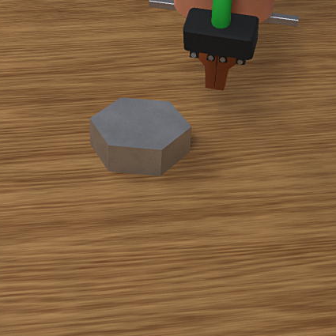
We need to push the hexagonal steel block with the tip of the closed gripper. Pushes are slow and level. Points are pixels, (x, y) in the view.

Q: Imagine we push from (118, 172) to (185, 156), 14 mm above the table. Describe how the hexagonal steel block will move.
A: It slides, and turns counterclockwise by about 20° (seen from above).
